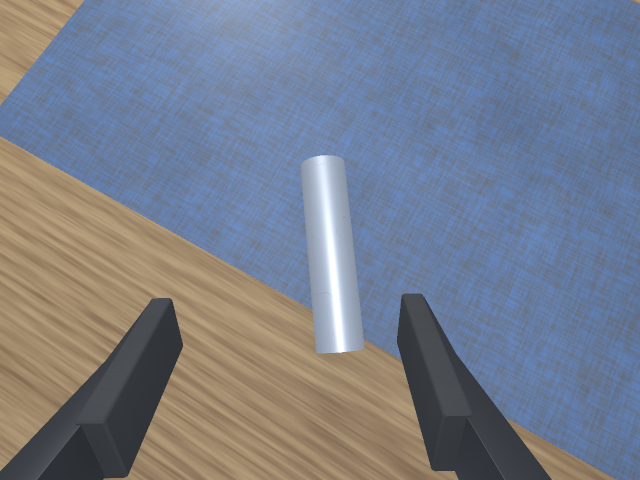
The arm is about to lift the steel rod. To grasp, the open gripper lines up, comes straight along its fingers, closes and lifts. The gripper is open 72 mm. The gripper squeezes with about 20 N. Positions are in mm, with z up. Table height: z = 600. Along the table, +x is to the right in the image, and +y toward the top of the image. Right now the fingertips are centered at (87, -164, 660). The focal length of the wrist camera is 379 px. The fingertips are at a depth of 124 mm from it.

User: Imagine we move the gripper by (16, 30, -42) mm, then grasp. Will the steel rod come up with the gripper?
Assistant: Yes

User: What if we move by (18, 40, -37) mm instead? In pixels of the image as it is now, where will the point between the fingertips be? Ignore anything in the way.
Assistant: (337, 229)
